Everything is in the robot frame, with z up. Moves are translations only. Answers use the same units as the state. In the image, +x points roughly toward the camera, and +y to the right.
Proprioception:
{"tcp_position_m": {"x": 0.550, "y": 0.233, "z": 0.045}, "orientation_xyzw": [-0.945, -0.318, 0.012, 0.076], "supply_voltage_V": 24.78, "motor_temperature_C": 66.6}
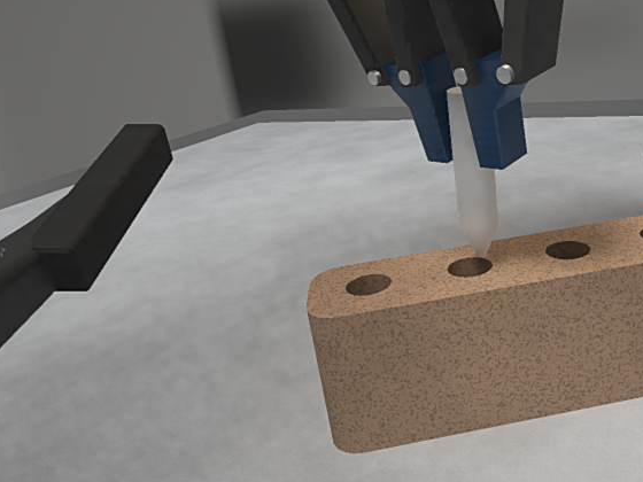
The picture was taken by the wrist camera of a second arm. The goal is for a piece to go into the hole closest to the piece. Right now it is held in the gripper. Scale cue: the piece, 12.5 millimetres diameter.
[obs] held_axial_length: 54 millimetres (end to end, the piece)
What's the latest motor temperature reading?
66.6 C
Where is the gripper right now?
{"x": 0.550, "y": 0.233, "z": 0.045}
